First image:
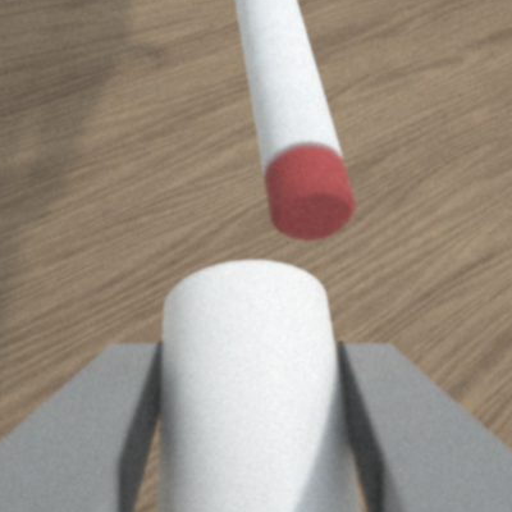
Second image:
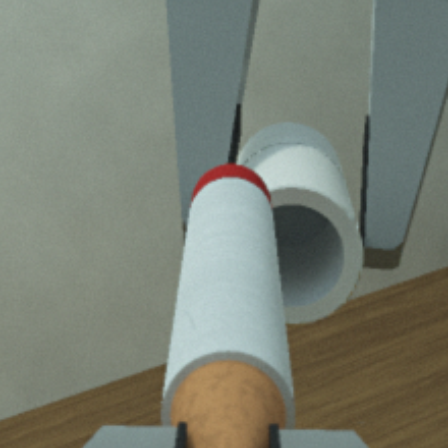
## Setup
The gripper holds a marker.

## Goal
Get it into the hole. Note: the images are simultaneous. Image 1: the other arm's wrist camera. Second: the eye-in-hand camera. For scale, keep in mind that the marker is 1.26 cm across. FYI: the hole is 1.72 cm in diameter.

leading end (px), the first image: [314, 217]

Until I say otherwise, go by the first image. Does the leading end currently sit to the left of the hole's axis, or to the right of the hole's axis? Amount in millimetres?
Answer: 11 mm right

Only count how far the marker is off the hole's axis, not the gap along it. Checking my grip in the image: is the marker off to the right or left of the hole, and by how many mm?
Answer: Right, 11 mm

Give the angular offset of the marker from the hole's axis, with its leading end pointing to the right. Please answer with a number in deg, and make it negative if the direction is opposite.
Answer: 2.7
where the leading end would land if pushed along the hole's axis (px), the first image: [321, 261]
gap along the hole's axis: 7 mm
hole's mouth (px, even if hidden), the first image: [245, 304]
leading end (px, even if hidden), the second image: [231, 201]
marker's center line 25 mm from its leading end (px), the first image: [288, 103]

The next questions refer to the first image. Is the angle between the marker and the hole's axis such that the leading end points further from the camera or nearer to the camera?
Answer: nearer

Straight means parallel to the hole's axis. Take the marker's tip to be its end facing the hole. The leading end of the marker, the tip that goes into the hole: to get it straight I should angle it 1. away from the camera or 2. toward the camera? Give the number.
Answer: 1
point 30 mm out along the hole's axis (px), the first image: [235, 150]
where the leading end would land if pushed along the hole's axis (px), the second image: [233, 190]

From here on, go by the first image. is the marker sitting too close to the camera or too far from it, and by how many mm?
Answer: too close to the camera, 9 mm

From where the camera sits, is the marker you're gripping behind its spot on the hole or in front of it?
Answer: In front
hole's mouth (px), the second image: [292, 255]
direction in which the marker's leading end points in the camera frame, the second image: [0.02, -0.08, 1.00]
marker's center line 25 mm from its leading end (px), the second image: [230, 253]
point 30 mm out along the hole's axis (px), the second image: [295, 318]
